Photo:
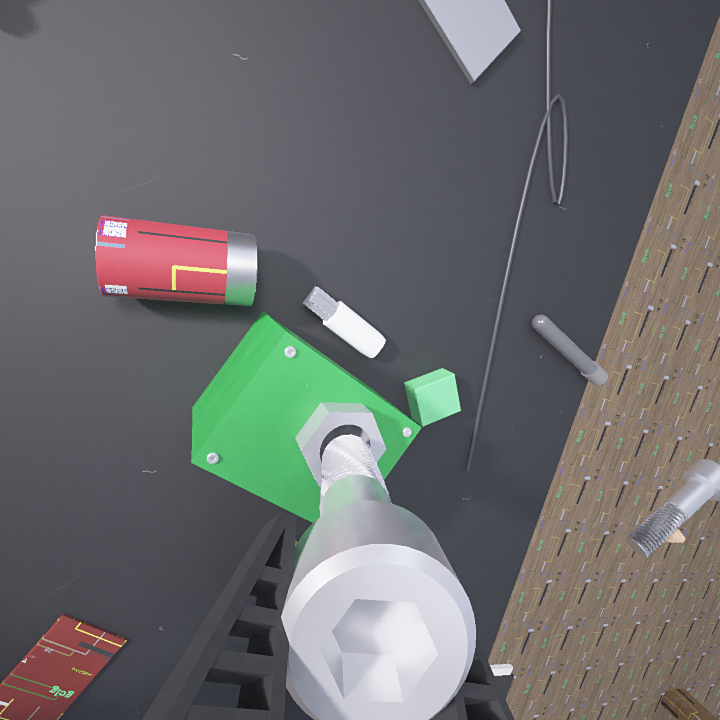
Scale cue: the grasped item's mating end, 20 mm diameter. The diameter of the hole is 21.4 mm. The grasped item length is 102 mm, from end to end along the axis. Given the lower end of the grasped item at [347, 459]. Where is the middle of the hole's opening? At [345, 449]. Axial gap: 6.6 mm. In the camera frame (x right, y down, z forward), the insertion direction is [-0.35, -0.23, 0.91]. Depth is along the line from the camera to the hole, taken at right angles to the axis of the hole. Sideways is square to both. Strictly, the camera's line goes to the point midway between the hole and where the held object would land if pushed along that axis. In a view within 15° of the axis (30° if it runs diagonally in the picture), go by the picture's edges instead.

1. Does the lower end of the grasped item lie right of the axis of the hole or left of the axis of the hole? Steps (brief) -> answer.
Leading end at [347, 459], hole at [345, 449]
Gap along the axis ≈ 6.6 mm
Pushed straight in, it lands at [342, 451]
Its miss has a component of 4.0 px left
Scale that way ≈ 2.53 px/mm
Offset = 4.0 / 2.53 = 1.6 mm
Final answer: Left
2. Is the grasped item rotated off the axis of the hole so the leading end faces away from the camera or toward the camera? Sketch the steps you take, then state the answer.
Leading end at [347, 459]
50 mm back along its center line: [356, 511]
If it were straight, that would be at [405, 537]
The difference has a component of 43.9 px toward the camera
At about 2.88 px/mm, that's 43.9 / 2.88 = 15.2 mm
Its back end leans asin(15.2 / 50) = 18° that way, so its leading end points away from the camera
Final answer: Away
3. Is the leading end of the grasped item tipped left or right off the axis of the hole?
Right
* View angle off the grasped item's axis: 16°
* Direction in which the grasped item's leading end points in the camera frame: [-0.08, -0.05, 1.00]
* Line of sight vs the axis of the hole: 31°
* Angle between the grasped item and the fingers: 42°
